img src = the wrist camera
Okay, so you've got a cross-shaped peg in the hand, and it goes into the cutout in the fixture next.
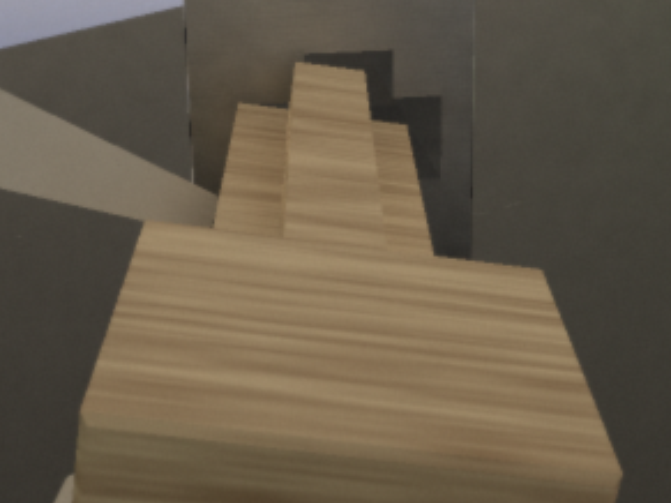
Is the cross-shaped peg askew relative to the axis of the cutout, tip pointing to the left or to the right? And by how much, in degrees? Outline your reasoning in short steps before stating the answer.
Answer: Tip at (318, 145)
50 mm back along its center line: (317, 242)
If it were straight, that would be at (344, 228)
The difference has a component of 30.0 px to the left
At about 5.07 px/mm, that's 30.0 / 5.07 = 5.9 mm
Its tail end leans asin(5.9 / 50) = 7° that way, so its tip points to the right
Final answer: Right, 7°
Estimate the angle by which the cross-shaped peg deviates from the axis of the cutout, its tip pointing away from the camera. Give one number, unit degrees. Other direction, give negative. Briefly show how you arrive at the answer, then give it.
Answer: If it were straight, the cross-shaped peg would be seen about 20° from end-on
It's seen about 22° from end-on
Its tail end leans 22 - 20 = 2° further from the camera, so its tip points nearer to the camera
Final answer: -2
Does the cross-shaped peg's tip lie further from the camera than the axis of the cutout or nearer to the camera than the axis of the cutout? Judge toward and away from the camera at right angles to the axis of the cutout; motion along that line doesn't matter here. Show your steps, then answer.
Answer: Tip at (318, 145), cutout at (349, 142)
Gap along the axis ≈ 3.2 mm
Pushed straight in, it lands at (316, 141)
Its miss has a component of 12.2 px nearer to the camera
Scale that way ≈ 3.85 px/mm
Offset = 12.2 / 3.85 = 3.2 mm
Final answer: Nearer
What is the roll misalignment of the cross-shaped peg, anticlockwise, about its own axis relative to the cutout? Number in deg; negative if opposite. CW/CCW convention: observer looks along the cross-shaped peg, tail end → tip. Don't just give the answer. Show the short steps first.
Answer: Across its tip, its midline runs from (234, 134) to (400, 156)
Matched to the cutout, that would run from (233, 146) to (402, 144)
So it's rolled about 9° clockwise
Final answer: -9
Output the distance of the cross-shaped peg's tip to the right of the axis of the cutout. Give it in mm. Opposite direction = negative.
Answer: -7.6
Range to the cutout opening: 26.8 cm
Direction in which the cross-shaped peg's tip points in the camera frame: [-0.01, -0.30, 0.95]
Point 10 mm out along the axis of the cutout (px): (355, 155)
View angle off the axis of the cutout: 20°
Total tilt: 7°
